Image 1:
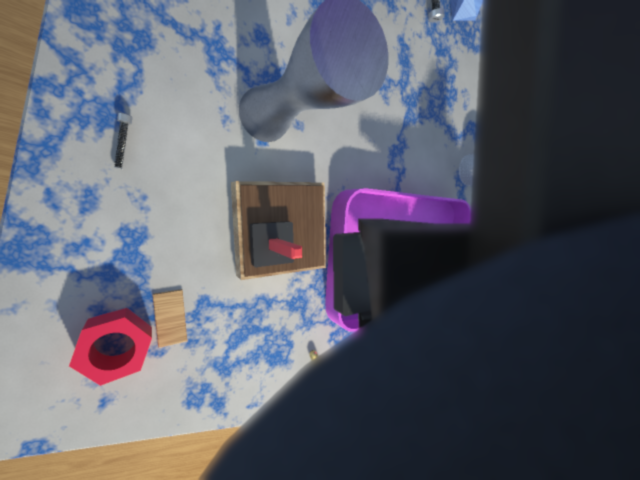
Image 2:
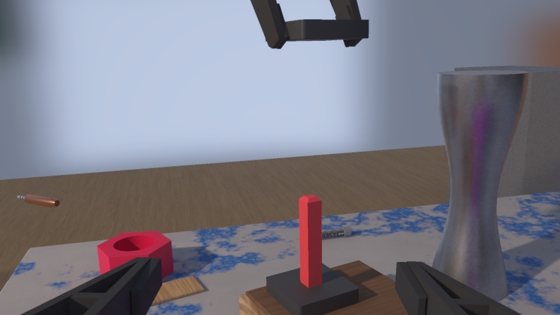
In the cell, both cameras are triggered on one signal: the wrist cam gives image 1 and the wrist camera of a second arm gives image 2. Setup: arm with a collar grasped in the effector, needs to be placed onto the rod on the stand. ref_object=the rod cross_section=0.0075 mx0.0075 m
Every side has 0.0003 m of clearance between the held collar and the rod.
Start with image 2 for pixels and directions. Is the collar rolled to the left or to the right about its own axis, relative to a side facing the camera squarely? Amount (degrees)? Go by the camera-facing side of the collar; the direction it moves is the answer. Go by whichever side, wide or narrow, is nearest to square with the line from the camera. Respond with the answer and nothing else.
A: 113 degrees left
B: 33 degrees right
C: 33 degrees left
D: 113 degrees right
B
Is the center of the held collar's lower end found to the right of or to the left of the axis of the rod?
right
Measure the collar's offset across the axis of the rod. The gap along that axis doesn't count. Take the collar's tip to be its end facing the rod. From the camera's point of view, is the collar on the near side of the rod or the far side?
The far side.
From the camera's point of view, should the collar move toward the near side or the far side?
Toward the near side.
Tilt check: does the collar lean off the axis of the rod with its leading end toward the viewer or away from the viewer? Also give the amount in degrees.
0 degrees
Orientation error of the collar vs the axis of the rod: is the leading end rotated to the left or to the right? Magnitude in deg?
0 degrees
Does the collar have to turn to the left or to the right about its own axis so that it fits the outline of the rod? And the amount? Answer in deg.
0 degrees
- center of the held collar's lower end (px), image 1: [364, 268]
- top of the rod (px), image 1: [297, 252]
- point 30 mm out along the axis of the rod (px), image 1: [321, 260]
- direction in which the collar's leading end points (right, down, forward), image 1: [-0.49, -0.12, 0.86]
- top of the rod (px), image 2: [310, 196]
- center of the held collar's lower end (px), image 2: [315, 40]
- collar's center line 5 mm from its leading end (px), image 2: [315, 27]
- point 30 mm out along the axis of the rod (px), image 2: [309, 130]
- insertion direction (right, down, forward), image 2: [0.03, 0.97, 0.22]
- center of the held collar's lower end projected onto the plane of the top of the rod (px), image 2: [316, 194]
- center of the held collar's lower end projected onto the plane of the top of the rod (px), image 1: [297, 246]
